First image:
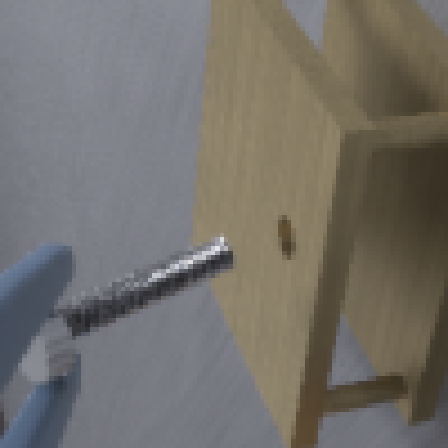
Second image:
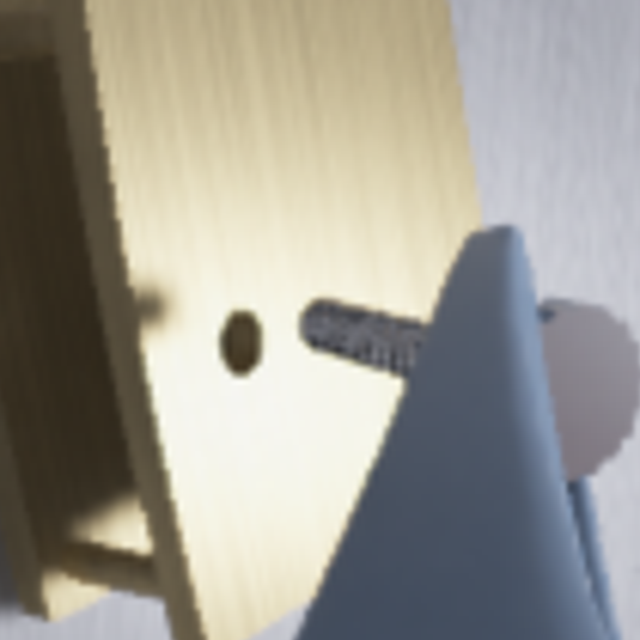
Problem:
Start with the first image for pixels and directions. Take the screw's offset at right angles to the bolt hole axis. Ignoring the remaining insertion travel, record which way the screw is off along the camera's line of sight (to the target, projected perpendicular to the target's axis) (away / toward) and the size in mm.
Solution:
Away, 2 mm

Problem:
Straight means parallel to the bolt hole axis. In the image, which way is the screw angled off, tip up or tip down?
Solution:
Tip up

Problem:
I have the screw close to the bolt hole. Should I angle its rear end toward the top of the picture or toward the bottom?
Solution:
Top

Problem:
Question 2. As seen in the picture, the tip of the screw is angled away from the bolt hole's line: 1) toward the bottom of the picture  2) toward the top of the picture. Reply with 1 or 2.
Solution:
2

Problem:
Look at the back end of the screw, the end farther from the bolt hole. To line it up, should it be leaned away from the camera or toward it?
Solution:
Away

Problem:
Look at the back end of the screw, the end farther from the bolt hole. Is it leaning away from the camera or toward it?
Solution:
Toward it

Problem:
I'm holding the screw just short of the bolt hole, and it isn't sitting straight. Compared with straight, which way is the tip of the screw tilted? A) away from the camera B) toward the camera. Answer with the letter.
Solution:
A
